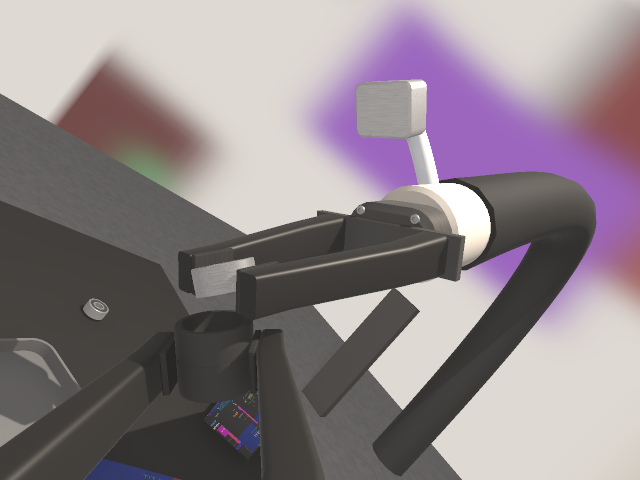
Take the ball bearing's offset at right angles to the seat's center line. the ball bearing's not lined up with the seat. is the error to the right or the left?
to the right

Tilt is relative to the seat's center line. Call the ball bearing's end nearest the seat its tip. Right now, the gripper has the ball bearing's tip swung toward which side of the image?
Right

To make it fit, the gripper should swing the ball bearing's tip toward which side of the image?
Left

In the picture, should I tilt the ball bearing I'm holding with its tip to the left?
Yes

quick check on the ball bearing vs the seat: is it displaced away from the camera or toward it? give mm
away from the camera, 2.6 mm

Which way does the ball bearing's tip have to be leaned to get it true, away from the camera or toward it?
Away

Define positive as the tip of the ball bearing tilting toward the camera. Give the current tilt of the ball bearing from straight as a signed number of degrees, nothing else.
10
